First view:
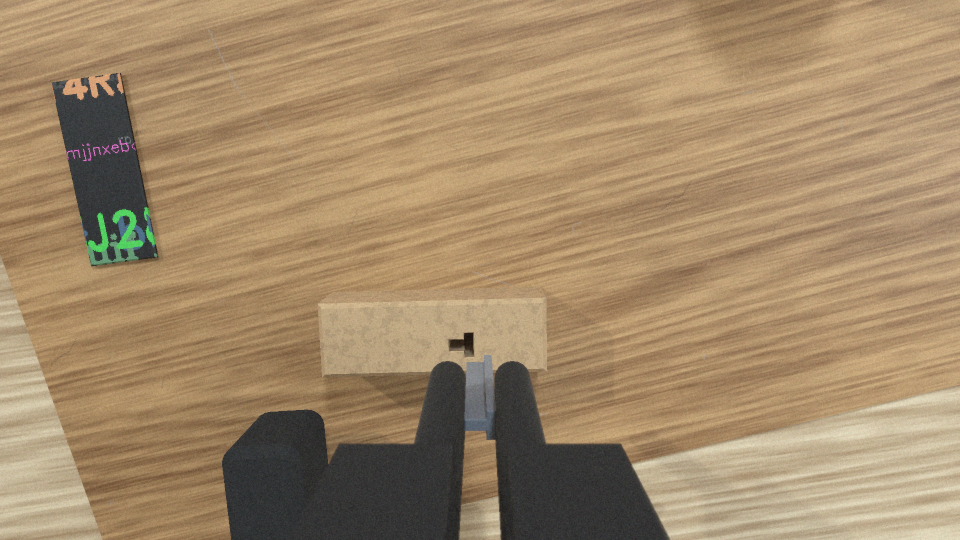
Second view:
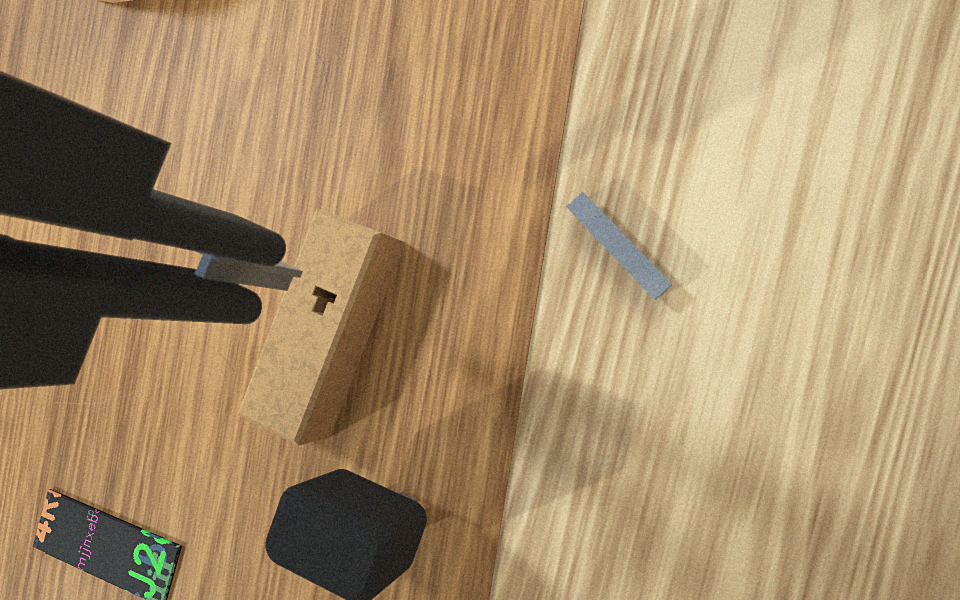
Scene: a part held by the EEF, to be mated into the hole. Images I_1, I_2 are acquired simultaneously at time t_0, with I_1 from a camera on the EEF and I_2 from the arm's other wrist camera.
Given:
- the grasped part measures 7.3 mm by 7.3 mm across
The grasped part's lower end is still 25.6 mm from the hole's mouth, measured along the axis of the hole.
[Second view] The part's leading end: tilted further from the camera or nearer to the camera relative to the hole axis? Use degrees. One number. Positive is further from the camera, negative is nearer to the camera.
2
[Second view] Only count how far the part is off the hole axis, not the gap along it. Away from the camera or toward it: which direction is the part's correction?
Away from the camera.
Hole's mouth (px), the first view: (461, 345)
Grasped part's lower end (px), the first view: (479, 366)
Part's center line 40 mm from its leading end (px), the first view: (480, 422)
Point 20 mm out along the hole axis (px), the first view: (459, 362)
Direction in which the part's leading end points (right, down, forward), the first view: [-0.01, -0.18, 0.98]
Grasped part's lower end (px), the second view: (288, 277)
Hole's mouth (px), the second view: (321, 302)
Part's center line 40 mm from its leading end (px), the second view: (209, 263)
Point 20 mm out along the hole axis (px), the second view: (290, 298)
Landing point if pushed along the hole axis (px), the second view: (328, 285)
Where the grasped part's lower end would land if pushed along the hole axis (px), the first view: (479, 344)
